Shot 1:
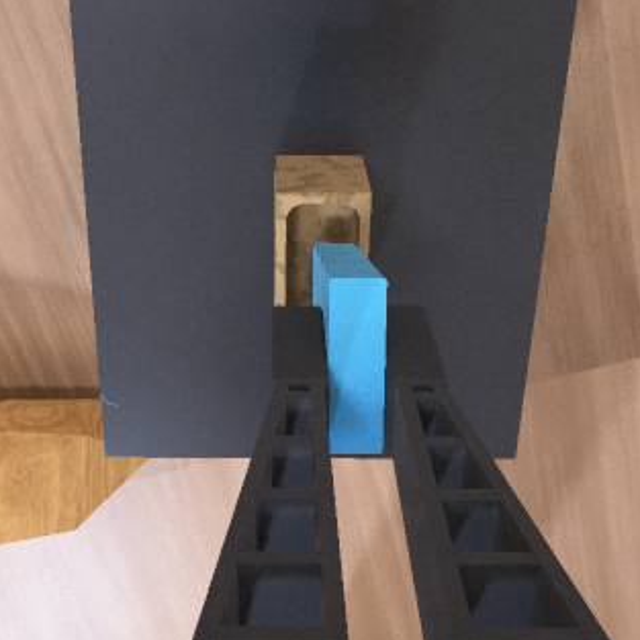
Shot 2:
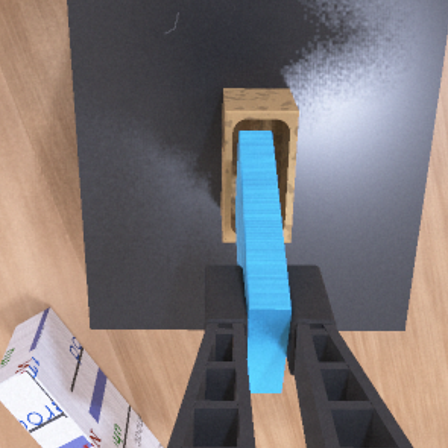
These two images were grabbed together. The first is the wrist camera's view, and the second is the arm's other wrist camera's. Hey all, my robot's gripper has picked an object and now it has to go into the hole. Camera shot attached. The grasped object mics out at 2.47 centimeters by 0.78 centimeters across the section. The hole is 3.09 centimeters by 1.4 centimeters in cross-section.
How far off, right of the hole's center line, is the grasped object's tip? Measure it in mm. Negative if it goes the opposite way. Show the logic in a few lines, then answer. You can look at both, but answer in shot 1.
Tip at x=333, y=307, hole at x=321, y=279
Gap along the axis ≈ 5.5 mm
Pushed straight in, it lands at x=331, y=295
Its miss has a component of 8.3 px right
Scale that way ≈ 5.14 px/mm
Offset = 8.3 / 5.14 = 1.6 mm
Answer: 1.6

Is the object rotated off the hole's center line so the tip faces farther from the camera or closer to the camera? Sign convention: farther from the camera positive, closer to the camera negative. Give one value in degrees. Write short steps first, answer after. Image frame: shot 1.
Tip at x=333, y=307
50 mm back along its center line: x=352, y=357
If it were straight, that would be at x=350, y=453
The difference has a component of 86.9 px closer to the camera
At about 5.82 px/mm, that's 86.9 / 5.82 = 14.9 mm
Its back end leans asin(14.9 / 50) = 17° that way, so its tip points farther from the camera
Answer: 17

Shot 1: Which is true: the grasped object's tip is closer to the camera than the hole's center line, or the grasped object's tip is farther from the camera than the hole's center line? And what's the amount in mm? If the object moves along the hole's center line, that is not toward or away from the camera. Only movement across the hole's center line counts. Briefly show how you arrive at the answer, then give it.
Shot 1: tip at x=333, y=307, hole at x=321, y=279
Shot 2: tip at x=252, y=174, hole at x=259, y=180
Let g be the gap along the axis, d the offset away from shot 1's camera, and s the offset to the right in shot 1
s ≈ 1.6 mm
In shot 1 it looks 5.6 mm out along the axis: 0.41 g + 0.91 d - 0.01 s = 5.6
In shot 2 it looks -1.7 mm out along the axis: 0.34 g - 0.94 d - 0.07 s = -1.7
Solving: g = 5.5 mm, d = 3.7 mm
Answer: Farther, 3.7 mm

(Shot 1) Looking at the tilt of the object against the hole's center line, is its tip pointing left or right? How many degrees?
Left, 2 deg

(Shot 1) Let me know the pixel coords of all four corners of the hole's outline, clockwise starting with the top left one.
x=286, y=203, x=361, y=204, x=354, y=349, x=284, y=349

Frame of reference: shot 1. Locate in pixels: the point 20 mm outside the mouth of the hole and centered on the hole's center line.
x=326, y=325

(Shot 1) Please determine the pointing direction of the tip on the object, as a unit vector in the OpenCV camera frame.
[0.00, -0.17, 0.98]

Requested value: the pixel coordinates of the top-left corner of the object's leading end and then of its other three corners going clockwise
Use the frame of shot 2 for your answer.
x=238, y=130, x=272, y=130, x=265, y=213, x=234, y=213

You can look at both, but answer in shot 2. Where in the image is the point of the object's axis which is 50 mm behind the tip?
x=264, y=326

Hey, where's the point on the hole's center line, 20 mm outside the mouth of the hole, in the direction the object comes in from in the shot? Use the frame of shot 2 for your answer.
x=264, y=209

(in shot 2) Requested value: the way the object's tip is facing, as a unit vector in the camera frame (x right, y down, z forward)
[0.00, -0.71, 0.71]

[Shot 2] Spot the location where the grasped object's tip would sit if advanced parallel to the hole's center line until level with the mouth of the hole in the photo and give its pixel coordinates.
x=251, y=166
